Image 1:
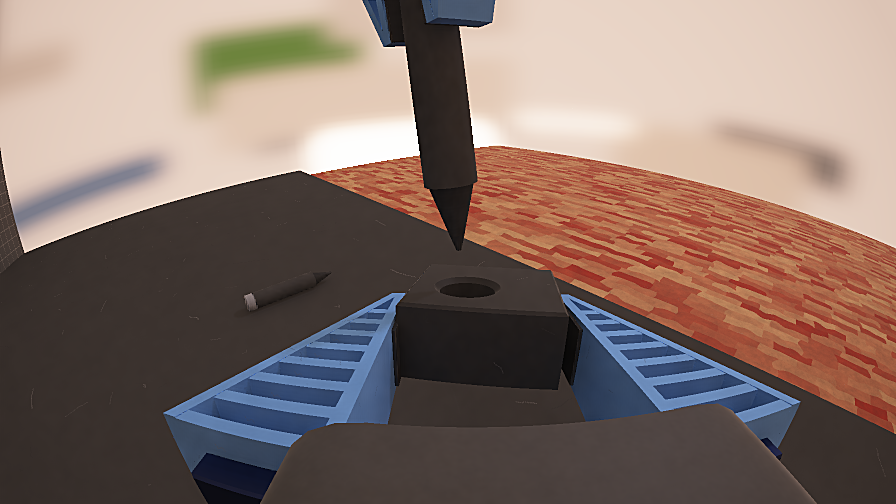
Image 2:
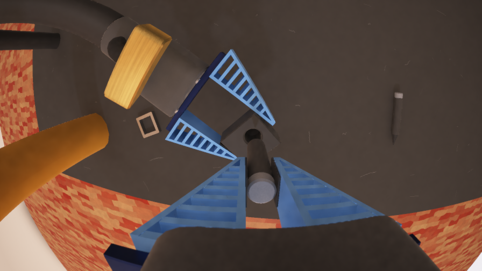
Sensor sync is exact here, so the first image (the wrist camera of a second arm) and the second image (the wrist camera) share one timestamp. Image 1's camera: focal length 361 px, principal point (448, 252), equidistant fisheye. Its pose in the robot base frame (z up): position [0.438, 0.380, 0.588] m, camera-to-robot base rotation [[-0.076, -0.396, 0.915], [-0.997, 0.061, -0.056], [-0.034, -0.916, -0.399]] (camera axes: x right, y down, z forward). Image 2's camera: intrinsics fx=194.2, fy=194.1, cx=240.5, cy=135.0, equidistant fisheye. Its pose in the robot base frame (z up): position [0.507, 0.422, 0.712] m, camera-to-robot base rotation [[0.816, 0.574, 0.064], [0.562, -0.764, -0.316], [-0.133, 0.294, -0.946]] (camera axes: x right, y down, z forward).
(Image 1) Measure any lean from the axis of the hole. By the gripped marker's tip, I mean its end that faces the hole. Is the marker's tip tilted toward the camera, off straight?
No.
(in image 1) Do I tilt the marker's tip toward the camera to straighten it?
Yes.
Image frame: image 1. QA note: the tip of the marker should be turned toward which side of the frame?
Left
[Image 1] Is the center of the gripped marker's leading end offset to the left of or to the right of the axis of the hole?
left
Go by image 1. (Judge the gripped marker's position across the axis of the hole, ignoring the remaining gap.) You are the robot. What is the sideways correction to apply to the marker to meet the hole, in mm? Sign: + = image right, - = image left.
+2.7 mm
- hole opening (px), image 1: (467, 286)
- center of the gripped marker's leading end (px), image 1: (458, 249)
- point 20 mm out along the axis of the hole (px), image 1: (469, 217)
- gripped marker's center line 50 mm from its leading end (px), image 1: (436, 68)
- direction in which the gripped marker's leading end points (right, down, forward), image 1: [0.12, 0.93, 0.34]
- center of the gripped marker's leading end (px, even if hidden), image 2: (255, 140)
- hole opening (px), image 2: (253, 137)
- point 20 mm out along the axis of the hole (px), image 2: (253, 147)
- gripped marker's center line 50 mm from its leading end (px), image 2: (258, 162)
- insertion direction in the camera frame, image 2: [0.02, -0.44, 0.90]
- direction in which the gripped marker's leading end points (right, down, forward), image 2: [0.03, -0.27, 0.96]
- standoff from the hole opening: 10.8 mm
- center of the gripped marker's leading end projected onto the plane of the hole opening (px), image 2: (254, 135)
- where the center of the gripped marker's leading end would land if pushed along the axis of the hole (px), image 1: (458, 286)
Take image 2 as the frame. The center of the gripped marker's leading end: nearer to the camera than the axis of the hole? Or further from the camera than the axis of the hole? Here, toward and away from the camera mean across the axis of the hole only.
nearer
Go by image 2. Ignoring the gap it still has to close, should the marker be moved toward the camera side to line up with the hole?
No
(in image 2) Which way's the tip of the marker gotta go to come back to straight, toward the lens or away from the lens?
Toward
